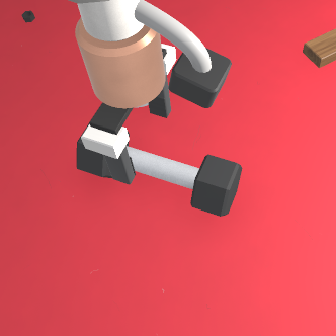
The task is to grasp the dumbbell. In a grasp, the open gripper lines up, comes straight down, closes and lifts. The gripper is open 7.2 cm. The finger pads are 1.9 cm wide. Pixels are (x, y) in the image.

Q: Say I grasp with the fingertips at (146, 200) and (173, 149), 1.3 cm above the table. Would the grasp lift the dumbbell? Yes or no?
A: Yes
